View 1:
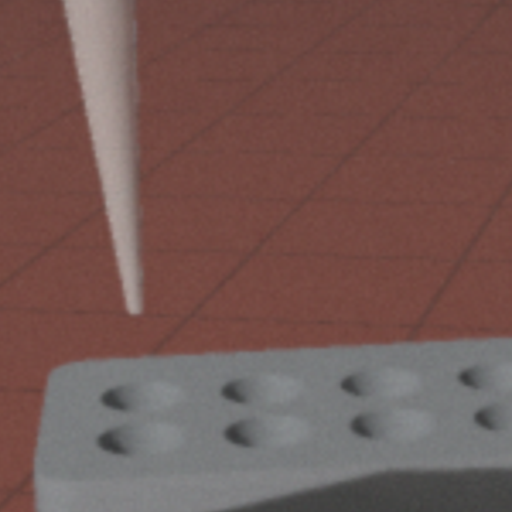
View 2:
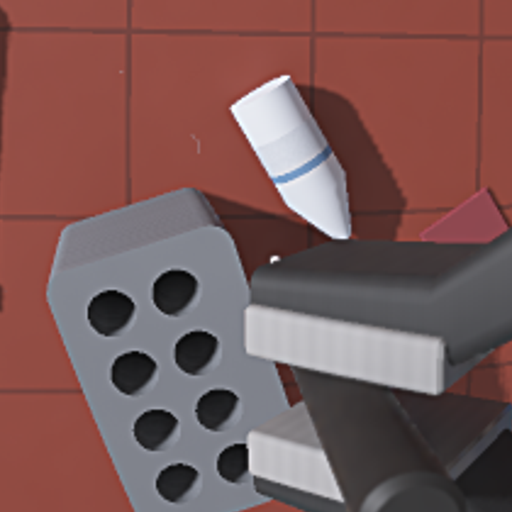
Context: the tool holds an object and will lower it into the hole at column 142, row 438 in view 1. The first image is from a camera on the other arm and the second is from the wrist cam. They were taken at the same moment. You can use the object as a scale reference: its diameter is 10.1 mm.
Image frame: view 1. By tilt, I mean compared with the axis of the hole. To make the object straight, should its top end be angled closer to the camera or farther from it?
It should be angled farther from the camera.
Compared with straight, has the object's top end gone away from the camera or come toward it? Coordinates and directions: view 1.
Toward
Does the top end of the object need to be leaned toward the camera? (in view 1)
No
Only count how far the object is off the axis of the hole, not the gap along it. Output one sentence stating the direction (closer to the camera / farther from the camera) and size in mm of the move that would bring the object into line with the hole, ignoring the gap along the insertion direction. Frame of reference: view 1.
Move it 37.3 mm closer to the camera.
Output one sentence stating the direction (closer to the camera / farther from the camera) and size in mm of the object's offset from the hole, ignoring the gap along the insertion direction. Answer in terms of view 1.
The object is 37.3 mm farther from the camera.
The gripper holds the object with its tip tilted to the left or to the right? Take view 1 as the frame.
The tip is tilted to the right.
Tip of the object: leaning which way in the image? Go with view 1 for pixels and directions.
Right
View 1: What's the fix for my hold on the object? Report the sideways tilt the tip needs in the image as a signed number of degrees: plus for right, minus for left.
-3.3°
